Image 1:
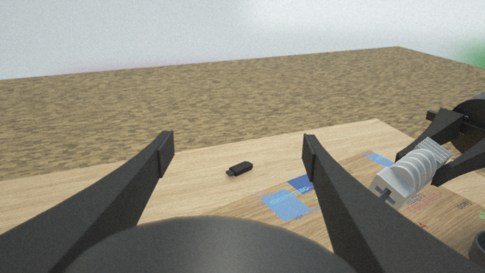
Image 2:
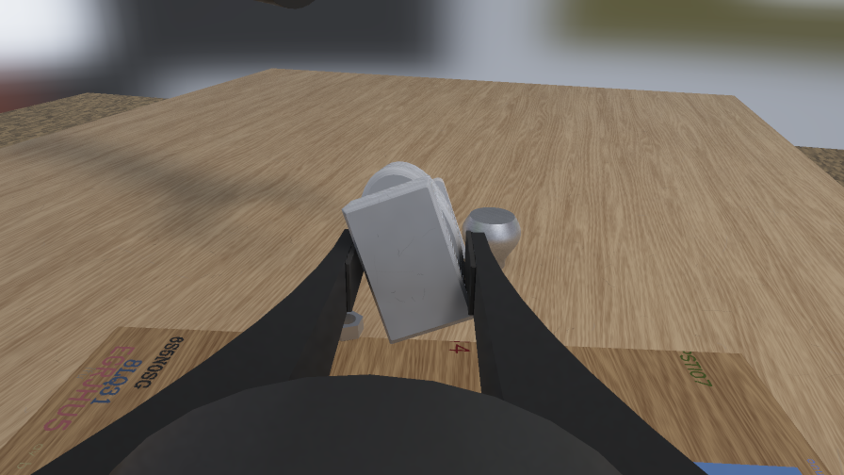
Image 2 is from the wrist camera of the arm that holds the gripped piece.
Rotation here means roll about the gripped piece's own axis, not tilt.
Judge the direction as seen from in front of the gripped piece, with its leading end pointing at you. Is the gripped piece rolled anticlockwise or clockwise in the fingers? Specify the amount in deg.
Clockwise, 20 deg
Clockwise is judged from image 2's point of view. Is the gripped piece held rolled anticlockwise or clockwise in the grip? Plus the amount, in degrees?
Anticlockwise, 20 deg
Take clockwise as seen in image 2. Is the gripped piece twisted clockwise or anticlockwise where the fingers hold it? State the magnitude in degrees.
Anticlockwise, 20 deg
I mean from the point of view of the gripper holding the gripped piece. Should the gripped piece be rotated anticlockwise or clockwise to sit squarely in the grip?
Clockwise
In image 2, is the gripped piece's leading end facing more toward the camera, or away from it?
Away
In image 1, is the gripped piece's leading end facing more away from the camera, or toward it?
Toward
